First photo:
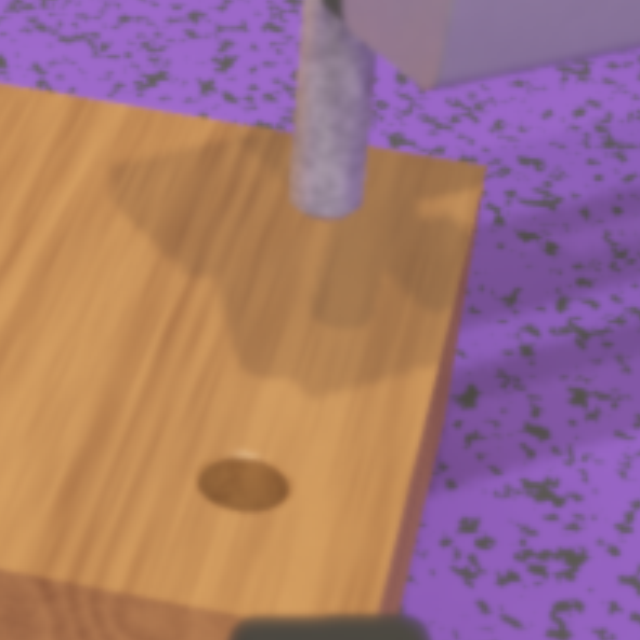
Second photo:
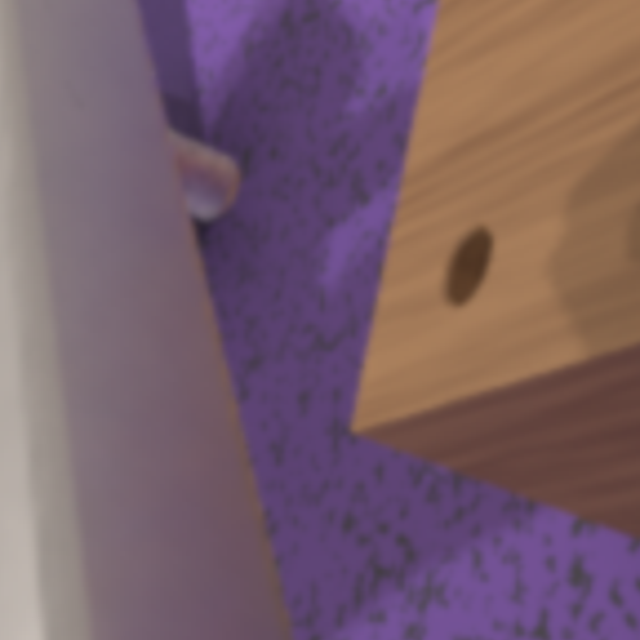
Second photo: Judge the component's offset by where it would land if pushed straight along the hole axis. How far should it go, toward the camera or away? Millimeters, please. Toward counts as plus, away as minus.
-4 mm
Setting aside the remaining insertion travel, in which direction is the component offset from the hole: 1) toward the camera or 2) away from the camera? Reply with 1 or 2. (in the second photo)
1
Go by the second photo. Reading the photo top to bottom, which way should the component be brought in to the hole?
Toward the top
